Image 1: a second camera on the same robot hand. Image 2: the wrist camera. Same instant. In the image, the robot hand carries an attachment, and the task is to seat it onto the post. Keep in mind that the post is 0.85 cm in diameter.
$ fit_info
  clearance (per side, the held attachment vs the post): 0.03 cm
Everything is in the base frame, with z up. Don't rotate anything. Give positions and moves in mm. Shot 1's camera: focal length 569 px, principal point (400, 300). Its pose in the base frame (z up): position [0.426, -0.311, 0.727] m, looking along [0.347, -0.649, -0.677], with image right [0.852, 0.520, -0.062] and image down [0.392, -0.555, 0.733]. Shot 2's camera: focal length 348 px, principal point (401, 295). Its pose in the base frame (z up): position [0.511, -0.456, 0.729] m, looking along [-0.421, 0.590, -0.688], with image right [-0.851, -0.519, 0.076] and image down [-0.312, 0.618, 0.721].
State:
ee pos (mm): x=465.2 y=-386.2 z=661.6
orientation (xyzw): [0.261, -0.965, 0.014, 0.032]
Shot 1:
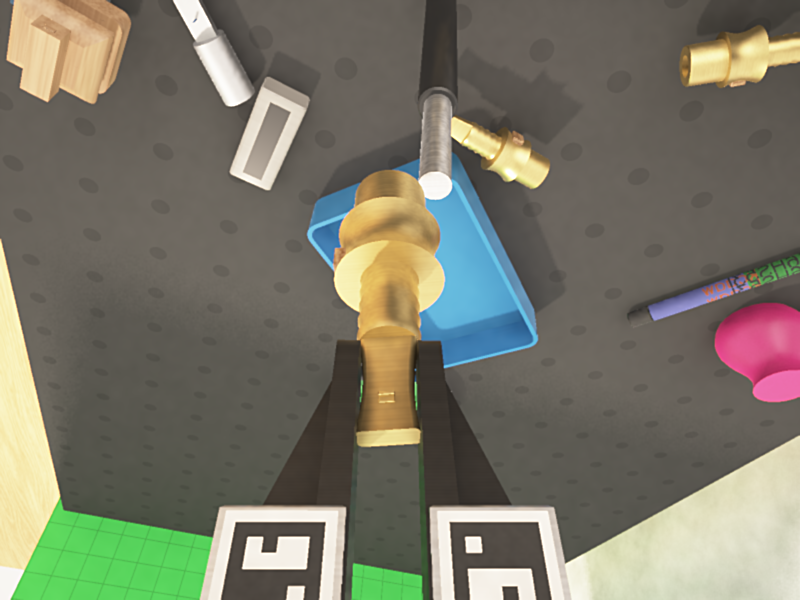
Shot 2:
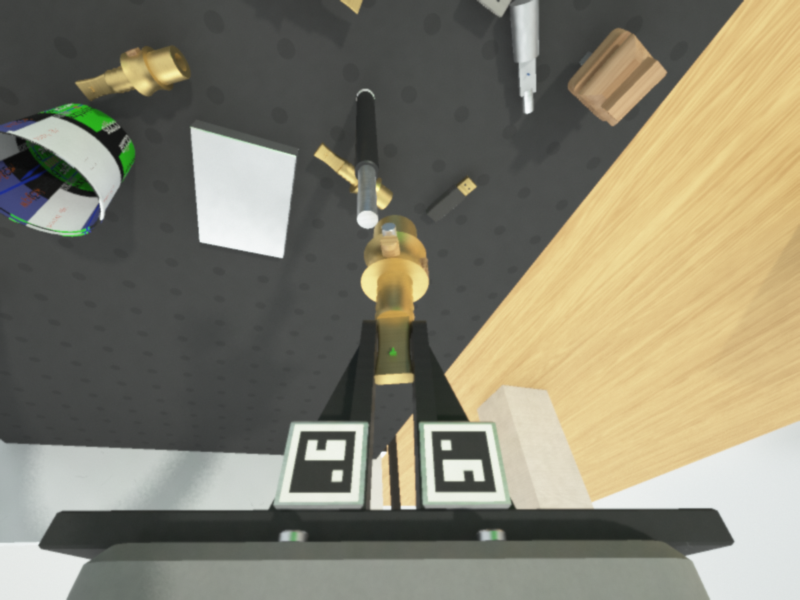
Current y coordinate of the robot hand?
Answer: -386.2 mm
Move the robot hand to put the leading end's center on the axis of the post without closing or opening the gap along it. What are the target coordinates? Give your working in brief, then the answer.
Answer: Now at x=465.2 y=-386.2 z=661.6
Move by x=9.9 y=4.4 z=0.0
x: 465.2 + 9.9 = 475.1
y: -386.2 + 4.4 = -381.8
z: 661.6 + 0.0 = 661.6
So: x=475.1 y=-381.8 z=661.6
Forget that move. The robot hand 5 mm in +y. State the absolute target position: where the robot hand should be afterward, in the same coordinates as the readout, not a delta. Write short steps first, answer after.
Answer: Now at x=465.2 y=-386.2 z=661.6
Move by x=0.0 y=5.0 z=0.0
x: 465.2 + 0.0 = 465.2
y: -386.2 + 5.0 = -381.2
z: 661.6 + 0.0 = 661.6
So: x=465.2 y=-381.2 z=661.6
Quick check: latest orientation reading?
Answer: [0.261, -0.965, 0.014, 0.032]
